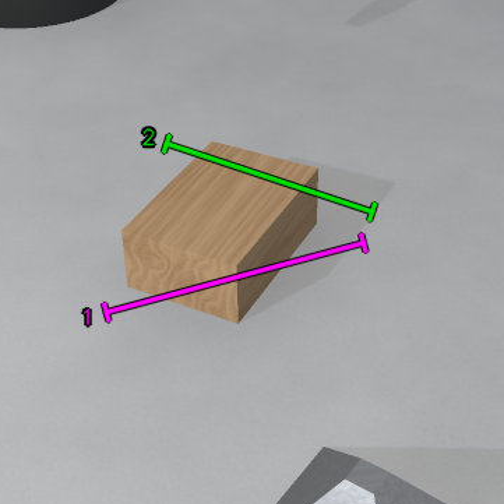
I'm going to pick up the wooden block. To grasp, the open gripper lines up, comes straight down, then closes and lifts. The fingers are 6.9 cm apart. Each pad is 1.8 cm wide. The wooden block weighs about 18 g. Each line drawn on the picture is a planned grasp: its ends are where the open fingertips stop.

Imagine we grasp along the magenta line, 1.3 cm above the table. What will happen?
It slips out as the fingers close.
